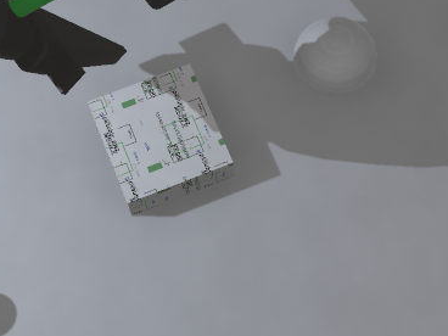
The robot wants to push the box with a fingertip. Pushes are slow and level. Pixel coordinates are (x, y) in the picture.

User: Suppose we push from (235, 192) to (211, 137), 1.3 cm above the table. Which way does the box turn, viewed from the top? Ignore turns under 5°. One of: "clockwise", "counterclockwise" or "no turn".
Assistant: counterclockwise

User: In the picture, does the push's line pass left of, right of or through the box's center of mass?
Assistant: Right of it

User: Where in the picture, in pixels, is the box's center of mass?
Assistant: (161, 139)

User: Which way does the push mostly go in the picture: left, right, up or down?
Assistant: up
